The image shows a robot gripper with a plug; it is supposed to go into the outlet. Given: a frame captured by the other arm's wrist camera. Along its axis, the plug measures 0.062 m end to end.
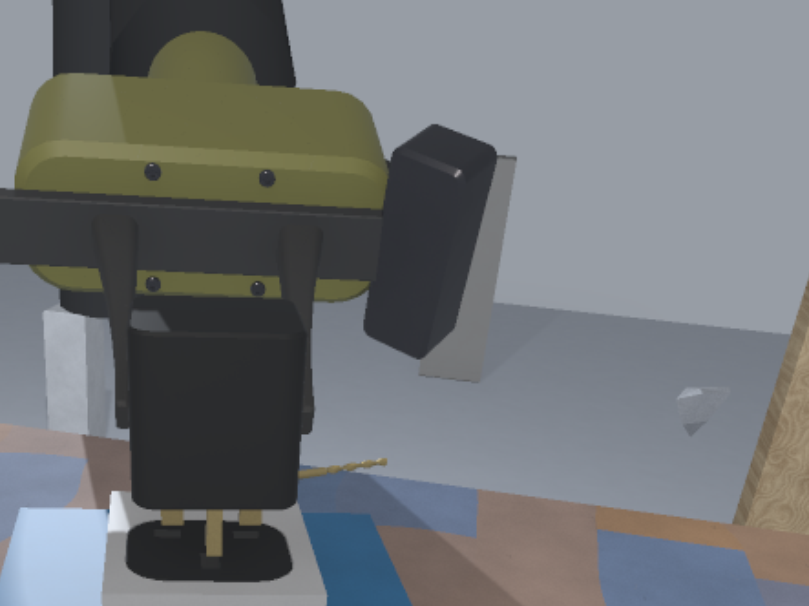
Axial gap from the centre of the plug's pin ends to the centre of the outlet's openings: 1 mm
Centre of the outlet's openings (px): (208,548)
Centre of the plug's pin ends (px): (212,538)
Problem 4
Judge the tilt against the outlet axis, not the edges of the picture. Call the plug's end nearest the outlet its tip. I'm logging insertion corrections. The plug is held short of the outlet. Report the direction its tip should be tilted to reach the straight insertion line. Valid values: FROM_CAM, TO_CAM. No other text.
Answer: TO_CAM
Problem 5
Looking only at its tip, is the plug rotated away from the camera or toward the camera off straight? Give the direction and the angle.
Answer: Away from the camera, 2°
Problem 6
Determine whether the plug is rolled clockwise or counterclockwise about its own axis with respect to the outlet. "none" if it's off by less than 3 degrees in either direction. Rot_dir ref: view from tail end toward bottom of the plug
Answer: none
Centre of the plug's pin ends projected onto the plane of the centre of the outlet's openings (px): (212,540)
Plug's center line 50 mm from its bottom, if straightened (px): (219,358)
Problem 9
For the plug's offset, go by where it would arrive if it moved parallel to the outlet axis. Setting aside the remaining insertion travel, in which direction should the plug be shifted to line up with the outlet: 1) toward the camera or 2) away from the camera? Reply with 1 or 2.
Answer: 1
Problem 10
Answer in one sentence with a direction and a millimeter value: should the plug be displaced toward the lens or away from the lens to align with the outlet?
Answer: It should be displaced 6 mm toward the lens.
